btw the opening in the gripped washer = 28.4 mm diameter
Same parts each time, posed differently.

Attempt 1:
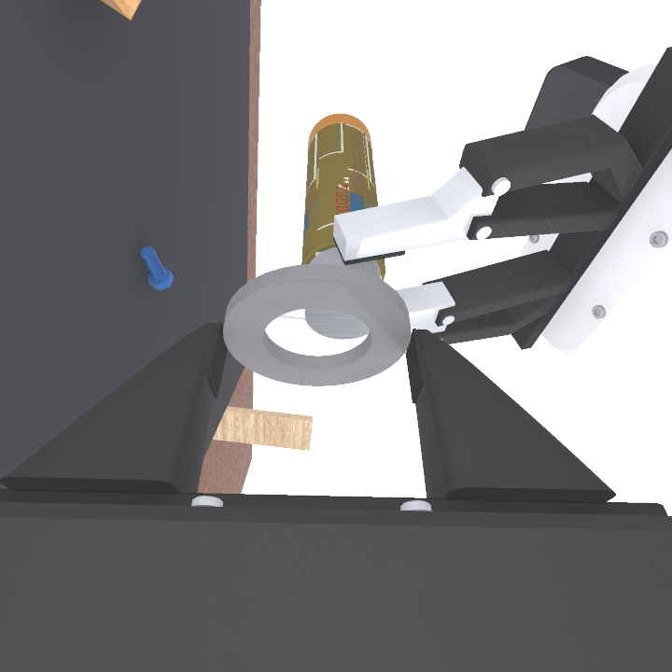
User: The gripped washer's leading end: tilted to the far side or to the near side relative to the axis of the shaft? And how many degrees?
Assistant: 2.4° to the near side
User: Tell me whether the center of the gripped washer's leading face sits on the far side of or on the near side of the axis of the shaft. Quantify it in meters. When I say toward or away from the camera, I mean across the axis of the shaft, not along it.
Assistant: 0.0106 m to the near side
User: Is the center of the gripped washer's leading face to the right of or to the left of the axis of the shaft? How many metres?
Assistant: 0.0076 m left
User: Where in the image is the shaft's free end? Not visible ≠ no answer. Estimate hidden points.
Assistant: [344, 315]
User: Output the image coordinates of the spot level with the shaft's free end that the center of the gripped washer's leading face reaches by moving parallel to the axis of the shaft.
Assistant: [318, 291]
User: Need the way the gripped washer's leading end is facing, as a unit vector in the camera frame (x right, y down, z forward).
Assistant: [0.00, -0.82, 0.58]
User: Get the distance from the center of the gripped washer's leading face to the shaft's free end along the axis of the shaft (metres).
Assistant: 0.0130

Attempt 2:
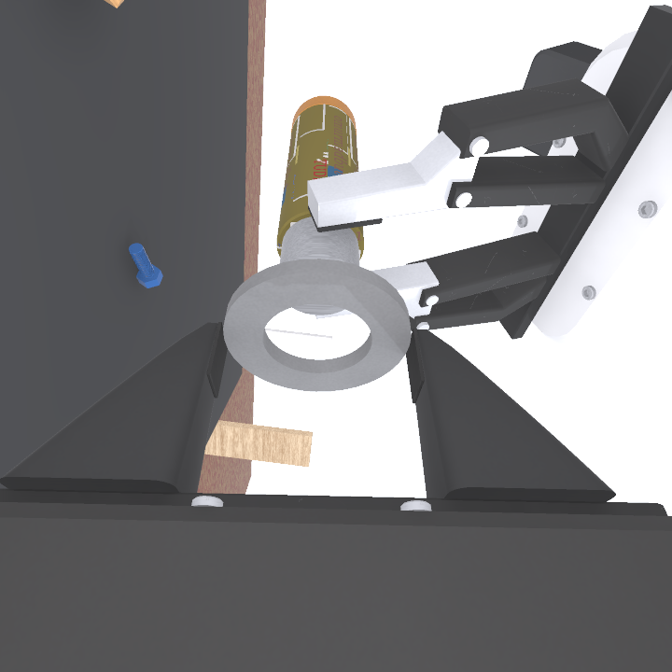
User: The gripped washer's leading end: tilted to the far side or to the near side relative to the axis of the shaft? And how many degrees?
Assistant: 0.0°
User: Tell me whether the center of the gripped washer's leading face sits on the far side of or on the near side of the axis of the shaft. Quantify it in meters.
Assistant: 0.0000 m
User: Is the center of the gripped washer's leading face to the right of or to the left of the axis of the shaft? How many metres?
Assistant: 0.0000 m
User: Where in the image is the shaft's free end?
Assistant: [319, 287]
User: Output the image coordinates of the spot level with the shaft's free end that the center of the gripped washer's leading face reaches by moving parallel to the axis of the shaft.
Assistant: [319, 287]
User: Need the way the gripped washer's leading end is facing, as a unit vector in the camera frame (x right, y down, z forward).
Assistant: [0.01, -0.77, 0.64]
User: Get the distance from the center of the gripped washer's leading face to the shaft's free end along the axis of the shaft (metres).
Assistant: 0.0156

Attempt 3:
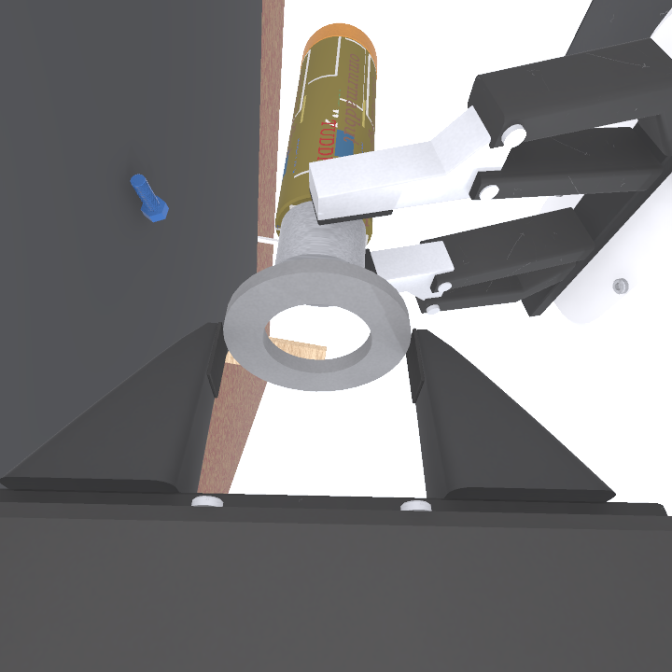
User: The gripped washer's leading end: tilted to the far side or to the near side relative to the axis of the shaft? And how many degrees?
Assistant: 12.0° to the far side
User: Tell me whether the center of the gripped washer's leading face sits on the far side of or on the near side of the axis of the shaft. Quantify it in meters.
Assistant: 0.0060 m to the far side
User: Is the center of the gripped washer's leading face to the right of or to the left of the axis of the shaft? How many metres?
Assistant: 0.0010 m right
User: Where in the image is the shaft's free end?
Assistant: [318, 282]
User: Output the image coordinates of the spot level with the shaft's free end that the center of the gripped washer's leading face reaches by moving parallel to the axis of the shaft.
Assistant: [320, 295]
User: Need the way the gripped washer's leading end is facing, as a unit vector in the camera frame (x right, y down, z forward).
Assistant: [0.01, -0.77, 0.64]
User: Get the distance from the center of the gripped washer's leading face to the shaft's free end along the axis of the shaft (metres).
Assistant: 0.0104

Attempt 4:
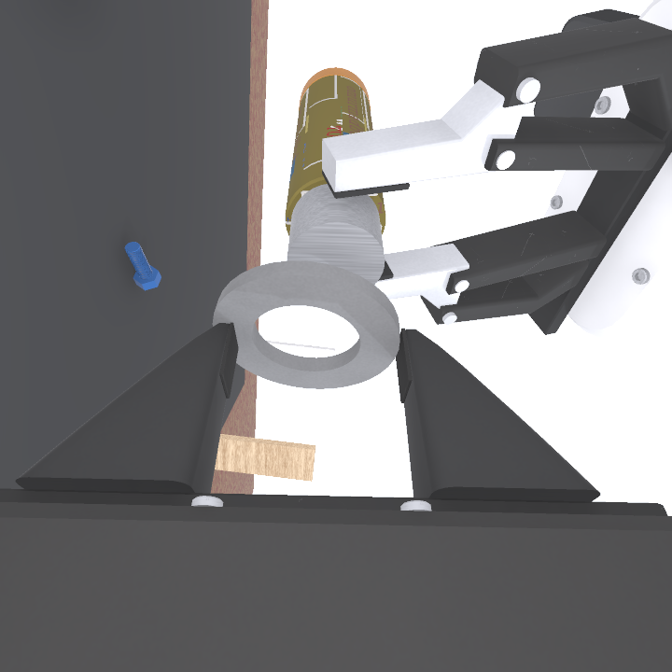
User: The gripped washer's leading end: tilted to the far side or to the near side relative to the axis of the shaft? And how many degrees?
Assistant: 4.3° to the near side
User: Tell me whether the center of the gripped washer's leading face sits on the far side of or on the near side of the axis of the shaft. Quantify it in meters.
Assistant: 0.0164 m to the far side
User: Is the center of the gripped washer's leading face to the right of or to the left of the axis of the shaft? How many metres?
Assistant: 0.0067 m left
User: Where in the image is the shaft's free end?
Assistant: [335, 264]
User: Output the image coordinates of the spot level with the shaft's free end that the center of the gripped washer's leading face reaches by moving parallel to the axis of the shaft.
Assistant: [308, 310]
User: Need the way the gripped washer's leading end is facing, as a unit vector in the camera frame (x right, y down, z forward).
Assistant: [0.08, -0.79, 0.60]
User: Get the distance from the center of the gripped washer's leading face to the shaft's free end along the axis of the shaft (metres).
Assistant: 0.0063

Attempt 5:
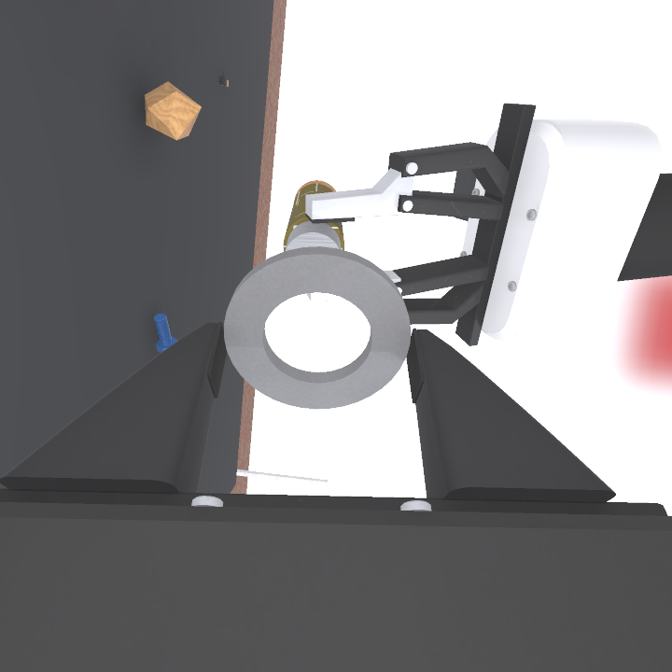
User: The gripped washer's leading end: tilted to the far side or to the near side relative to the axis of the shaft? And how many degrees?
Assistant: 3.6° to the near side
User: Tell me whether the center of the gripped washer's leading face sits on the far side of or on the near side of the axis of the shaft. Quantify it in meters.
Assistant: 0.0063 m to the near side
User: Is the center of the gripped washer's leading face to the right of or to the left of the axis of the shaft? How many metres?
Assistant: 0.0028 m right
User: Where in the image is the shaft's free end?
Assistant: [312, 261]
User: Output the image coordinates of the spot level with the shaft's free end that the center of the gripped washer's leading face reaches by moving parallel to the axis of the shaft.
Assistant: [320, 246]
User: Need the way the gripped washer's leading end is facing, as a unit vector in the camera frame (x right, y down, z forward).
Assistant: [0.00, -0.56, 0.83]
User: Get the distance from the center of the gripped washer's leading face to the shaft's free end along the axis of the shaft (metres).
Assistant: 0.0693

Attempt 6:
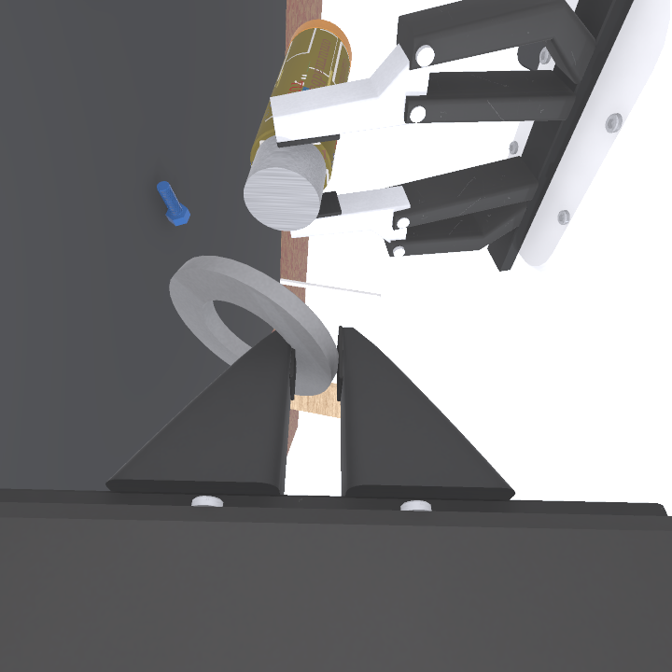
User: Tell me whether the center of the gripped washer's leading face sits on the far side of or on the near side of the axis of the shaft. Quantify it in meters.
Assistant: 0.0040 m to the far side
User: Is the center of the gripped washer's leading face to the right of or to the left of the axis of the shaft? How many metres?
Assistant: 0.0024 m right
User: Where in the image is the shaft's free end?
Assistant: [281, 201]
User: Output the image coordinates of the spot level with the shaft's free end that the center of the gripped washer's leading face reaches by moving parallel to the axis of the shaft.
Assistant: [286, 213]
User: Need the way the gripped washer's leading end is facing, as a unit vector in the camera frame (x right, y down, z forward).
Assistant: [0.45, -0.74, 0.50]
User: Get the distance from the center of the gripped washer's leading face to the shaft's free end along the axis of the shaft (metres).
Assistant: 0.0450

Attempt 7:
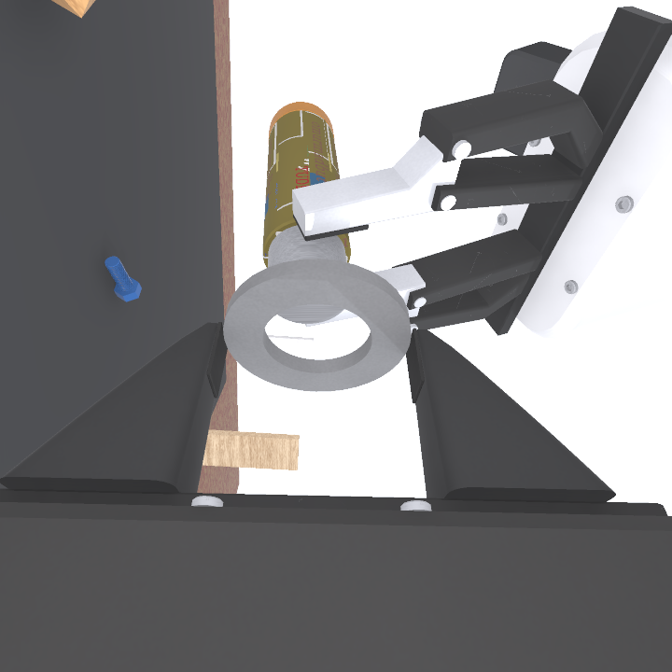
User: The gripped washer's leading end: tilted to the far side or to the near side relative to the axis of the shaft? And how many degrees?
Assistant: 0.1° to the near side
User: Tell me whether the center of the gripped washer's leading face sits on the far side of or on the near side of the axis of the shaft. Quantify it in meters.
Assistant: 0.0009 m to the near side
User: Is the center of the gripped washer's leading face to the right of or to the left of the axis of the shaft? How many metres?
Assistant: 0.0020 m right
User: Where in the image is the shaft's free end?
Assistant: [308, 296]
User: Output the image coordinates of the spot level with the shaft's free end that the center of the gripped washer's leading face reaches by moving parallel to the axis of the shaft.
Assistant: [315, 293]
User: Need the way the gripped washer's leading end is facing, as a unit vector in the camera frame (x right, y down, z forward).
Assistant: [0.01, -0.77, 0.64]
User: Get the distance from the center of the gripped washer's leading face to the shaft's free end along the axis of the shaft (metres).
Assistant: 0.0131

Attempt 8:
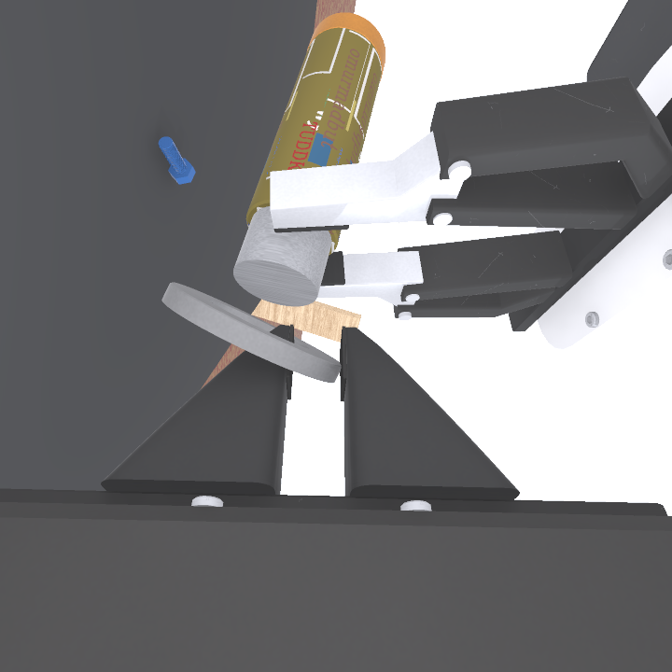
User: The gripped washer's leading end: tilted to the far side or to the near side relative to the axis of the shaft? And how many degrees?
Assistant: 24.7° to the near side
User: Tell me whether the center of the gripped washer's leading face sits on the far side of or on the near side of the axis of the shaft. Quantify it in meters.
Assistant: 0.0026 m to the near side
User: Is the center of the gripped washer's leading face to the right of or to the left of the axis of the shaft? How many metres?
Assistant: 0.0007 m left
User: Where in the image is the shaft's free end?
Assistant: [275, 285]
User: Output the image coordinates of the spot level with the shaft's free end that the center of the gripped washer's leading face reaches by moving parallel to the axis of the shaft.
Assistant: [274, 280]
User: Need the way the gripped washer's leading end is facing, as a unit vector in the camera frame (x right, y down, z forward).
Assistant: [0.45, -0.90, -0.01]
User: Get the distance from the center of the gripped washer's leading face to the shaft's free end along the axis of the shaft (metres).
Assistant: 0.0135
